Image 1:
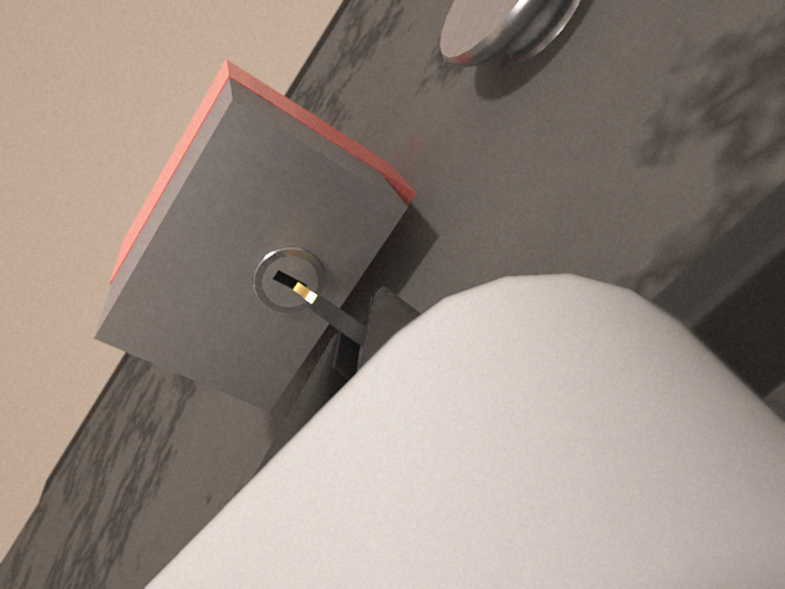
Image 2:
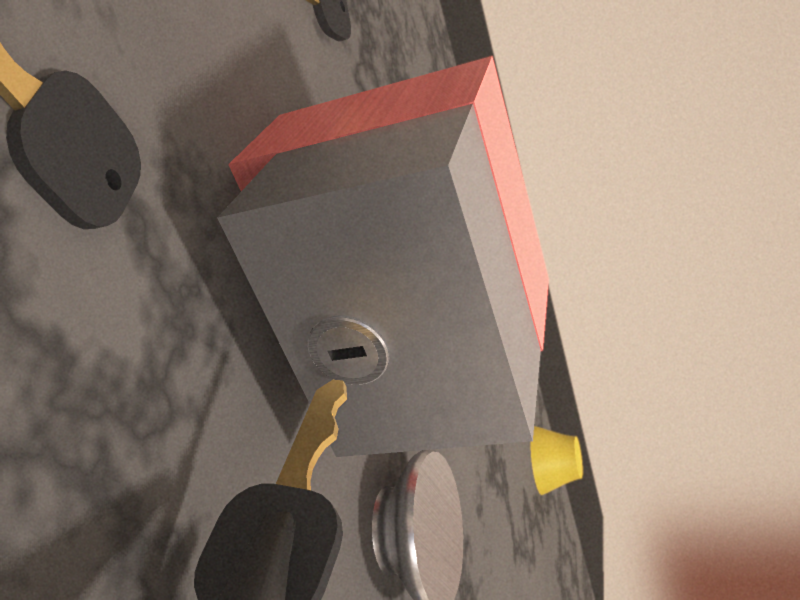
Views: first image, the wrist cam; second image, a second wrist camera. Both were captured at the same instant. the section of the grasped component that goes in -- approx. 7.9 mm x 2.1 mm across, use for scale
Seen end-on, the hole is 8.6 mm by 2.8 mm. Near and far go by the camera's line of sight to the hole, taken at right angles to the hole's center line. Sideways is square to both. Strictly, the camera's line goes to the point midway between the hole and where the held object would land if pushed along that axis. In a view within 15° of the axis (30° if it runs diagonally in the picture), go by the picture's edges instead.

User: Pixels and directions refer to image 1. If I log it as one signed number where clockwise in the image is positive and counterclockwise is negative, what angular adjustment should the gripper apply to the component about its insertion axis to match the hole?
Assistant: -7.3°
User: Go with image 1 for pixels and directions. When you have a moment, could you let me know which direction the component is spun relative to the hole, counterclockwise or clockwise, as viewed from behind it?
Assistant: Clockwise
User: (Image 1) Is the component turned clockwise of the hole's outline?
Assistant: Yes.
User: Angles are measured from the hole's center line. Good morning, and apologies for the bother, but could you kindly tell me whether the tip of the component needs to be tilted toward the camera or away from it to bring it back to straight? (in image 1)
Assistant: Toward
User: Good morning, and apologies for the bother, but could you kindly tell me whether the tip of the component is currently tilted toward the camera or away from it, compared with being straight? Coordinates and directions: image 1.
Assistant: Away
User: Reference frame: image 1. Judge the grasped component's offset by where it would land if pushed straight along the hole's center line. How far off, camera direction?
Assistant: 1.3 mm too close to the camera.
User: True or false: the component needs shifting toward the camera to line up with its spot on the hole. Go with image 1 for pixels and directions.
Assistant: False
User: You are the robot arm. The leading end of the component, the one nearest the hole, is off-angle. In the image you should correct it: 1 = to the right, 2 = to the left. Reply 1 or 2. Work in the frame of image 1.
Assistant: 1
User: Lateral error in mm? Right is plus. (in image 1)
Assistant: 1.7 mm
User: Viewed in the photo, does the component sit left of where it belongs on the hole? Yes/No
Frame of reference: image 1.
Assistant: No
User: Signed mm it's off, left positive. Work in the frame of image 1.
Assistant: -1.7 mm
